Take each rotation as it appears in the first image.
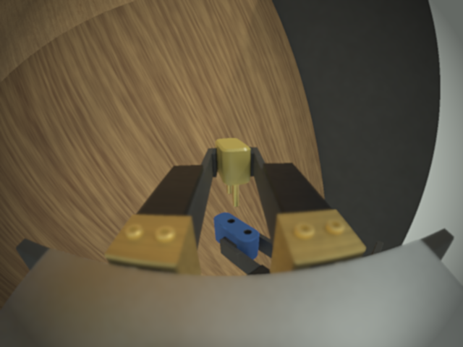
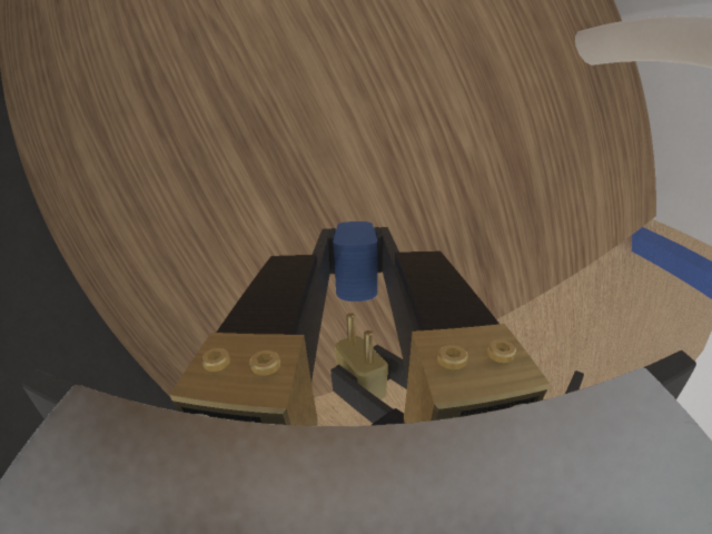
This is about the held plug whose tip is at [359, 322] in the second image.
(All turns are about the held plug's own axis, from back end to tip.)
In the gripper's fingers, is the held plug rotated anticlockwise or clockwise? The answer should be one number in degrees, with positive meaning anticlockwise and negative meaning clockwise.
14
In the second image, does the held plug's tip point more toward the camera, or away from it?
toward
